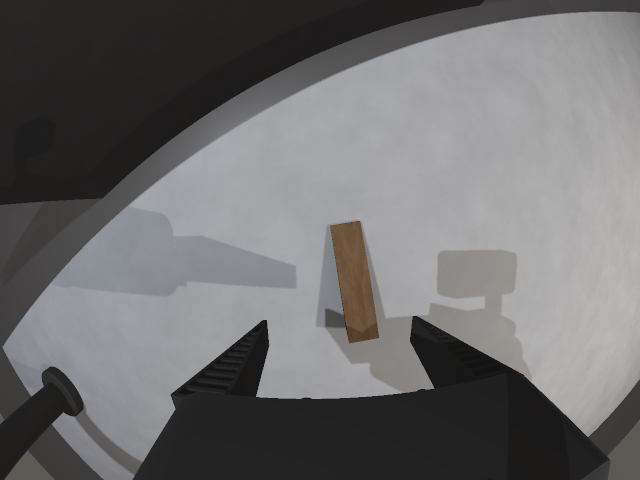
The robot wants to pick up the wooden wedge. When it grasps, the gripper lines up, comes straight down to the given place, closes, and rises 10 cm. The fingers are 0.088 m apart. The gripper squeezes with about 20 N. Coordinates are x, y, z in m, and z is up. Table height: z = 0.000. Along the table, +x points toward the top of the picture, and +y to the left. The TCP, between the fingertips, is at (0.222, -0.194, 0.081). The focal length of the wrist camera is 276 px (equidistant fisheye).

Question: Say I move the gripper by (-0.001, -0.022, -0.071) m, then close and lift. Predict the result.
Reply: It's held firmly, and lifts cleanly.
